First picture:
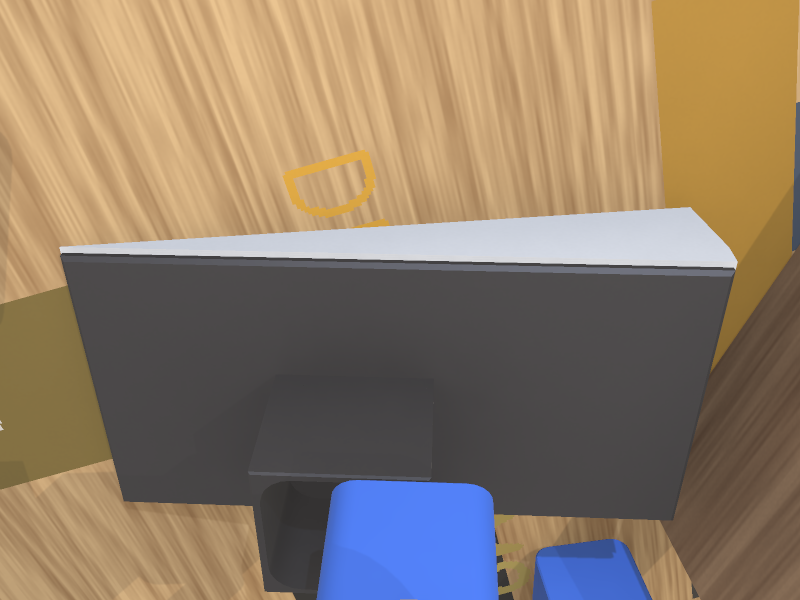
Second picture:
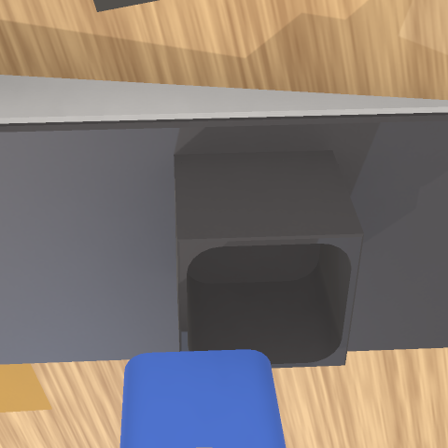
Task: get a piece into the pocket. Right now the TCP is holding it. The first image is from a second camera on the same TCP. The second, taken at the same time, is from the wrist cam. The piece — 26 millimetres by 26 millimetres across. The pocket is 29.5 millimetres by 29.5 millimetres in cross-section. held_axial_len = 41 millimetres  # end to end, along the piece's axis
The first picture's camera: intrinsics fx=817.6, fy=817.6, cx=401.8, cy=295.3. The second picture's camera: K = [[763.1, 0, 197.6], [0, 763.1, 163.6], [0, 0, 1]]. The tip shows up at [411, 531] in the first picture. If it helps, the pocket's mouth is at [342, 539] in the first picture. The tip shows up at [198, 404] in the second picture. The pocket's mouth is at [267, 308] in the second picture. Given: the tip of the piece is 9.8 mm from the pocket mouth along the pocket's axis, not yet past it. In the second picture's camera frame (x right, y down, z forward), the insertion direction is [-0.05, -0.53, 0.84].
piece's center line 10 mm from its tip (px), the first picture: [409, 584]
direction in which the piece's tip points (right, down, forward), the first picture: [0.04, -0.60, 0.80]
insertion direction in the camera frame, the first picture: [0.05, -0.53, 0.84]
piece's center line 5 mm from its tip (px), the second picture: [199, 425]
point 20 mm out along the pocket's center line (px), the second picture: [282, 393]
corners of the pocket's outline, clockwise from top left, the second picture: [186, 247], [355, 242], [338, 361], [187, 367]
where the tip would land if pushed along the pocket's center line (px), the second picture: [195, 363]
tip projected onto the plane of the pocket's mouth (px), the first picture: [413, 488]

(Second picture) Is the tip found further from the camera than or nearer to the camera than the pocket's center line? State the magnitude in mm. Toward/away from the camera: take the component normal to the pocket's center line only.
12.4 mm further

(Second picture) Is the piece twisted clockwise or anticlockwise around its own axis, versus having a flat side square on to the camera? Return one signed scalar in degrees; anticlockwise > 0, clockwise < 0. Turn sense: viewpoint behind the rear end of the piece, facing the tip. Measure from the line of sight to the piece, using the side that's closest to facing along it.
-2

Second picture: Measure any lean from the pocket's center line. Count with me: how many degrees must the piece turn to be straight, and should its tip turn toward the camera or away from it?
4 degrees, toward the camera.

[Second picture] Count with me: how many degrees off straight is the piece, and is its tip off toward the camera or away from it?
4 degrees, away from the camera.

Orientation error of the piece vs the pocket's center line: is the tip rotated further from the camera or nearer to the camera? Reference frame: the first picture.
nearer

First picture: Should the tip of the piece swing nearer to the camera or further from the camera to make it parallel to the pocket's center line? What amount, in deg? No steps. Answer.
4 degrees further

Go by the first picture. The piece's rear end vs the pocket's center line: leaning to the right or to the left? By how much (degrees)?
1 degree right
